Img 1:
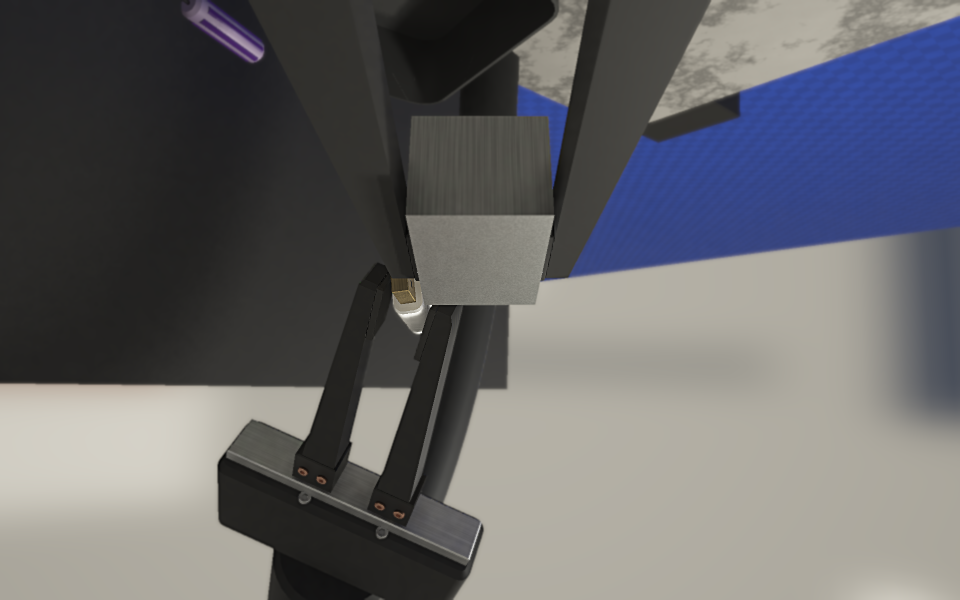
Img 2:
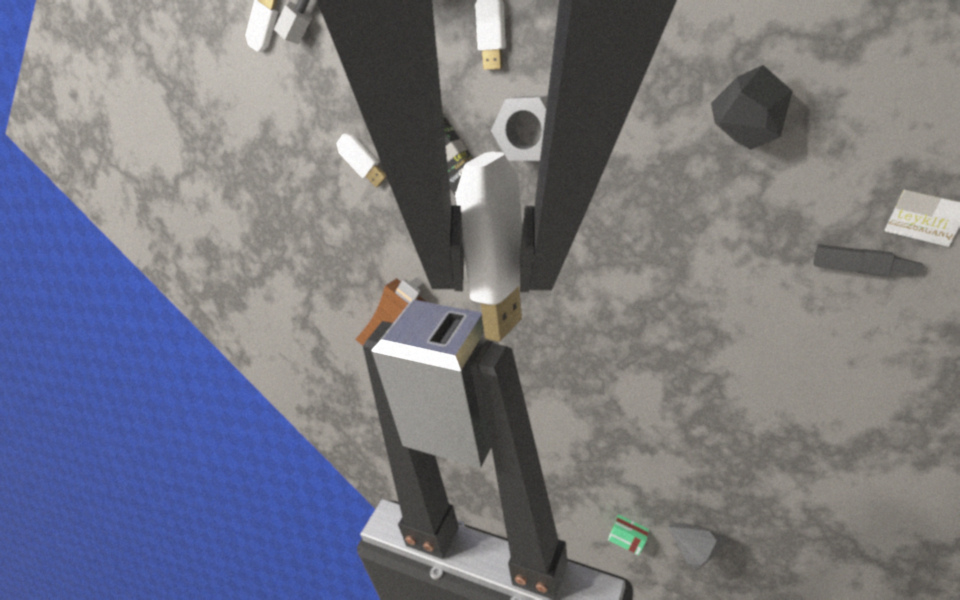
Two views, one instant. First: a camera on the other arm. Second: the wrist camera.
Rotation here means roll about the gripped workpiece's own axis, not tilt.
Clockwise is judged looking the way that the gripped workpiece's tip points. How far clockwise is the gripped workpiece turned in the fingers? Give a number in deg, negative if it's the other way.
31
